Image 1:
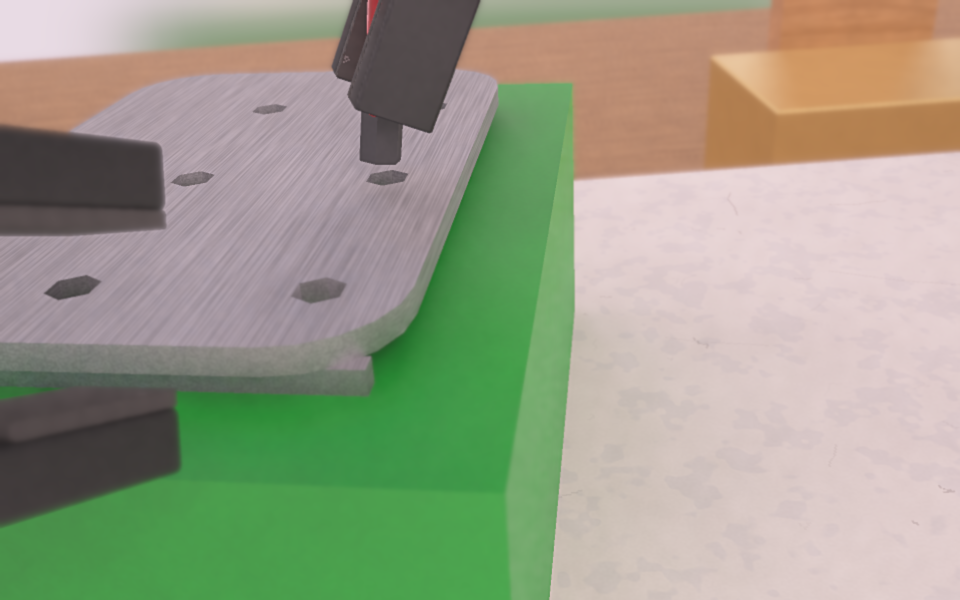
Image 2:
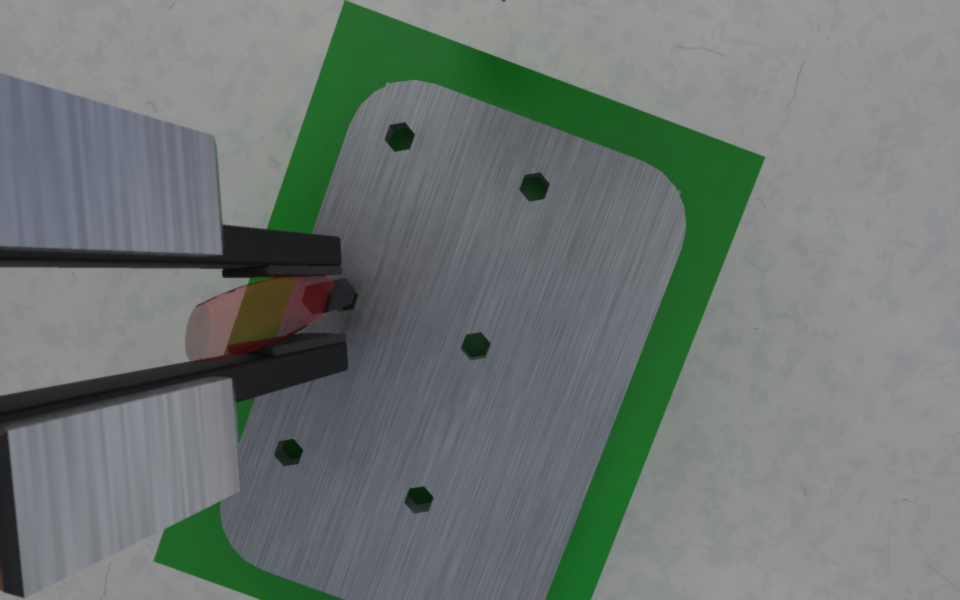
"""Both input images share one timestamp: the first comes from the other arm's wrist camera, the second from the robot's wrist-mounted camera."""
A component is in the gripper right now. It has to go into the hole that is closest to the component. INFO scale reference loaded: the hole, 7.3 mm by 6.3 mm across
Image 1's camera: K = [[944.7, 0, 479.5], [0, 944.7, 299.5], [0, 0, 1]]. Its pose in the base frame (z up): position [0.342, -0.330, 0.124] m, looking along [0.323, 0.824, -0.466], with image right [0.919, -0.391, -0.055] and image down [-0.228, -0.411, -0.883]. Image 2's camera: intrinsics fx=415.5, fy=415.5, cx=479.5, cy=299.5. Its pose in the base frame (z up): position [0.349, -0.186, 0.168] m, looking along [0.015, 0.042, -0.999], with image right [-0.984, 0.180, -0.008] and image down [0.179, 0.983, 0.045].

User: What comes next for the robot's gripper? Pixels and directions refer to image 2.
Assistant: Tilt the component's back end 6 degrees toward the top of the picture and 10 degrees toward the viewer, pivoting on its tip. Shift the component 1 mm toward the bottom of the picture and 1 mm away from the viewer. Then push it straight in.
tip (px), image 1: [380, 161]
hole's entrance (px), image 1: [387, 177]
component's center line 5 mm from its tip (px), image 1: [381, 129]
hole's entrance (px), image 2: [343, 297]
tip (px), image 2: [342, 291]
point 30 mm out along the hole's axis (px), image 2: [282, 304]
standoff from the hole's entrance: 3 mm
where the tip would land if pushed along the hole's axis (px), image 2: [347, 291]
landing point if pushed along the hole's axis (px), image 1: [382, 181]
